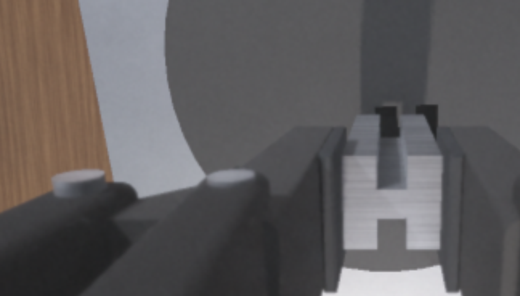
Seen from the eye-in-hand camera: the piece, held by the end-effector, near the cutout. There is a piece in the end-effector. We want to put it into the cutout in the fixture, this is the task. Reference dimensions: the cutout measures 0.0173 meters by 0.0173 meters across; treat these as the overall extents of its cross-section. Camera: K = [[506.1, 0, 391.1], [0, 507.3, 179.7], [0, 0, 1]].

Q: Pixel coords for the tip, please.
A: [390, 147]
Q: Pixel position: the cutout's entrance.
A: [407, 136]
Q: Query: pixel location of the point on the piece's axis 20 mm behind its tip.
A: [390, 167]
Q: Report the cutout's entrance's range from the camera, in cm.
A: 14.1 cm
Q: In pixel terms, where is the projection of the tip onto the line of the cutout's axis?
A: [408, 143]
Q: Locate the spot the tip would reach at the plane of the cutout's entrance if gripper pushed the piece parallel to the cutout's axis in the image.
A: [390, 140]
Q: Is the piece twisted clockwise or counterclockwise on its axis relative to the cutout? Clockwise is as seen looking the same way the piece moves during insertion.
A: clockwise
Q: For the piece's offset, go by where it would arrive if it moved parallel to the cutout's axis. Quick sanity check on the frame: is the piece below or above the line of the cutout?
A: Below
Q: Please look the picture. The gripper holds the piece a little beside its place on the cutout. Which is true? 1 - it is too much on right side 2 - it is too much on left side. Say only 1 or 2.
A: 2
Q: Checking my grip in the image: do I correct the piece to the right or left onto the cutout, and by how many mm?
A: Right, 4.8 mm
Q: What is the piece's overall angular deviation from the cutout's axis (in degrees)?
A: 1
